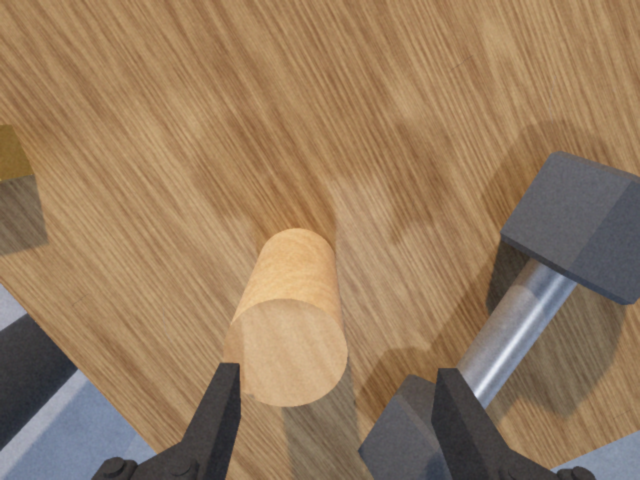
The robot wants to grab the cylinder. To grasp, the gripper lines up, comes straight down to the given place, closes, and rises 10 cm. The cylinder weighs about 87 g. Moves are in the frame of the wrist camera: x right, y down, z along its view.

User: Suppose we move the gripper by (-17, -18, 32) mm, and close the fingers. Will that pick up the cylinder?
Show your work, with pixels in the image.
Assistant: Open fingertips: (214, 319) and (371, 323)
Their height above the table: 65 mm
Way in: clear.
The fingers overlap it by 26 mm from their tips.
Width at the pads: 44 mm
Once gripped, the pads press on it head-on.
Weight: about 87 g
Center of mass: (292, 300), 0 mm horizontally from the middle of where it's gripped
The pads can hold that.
Answer: Yes.
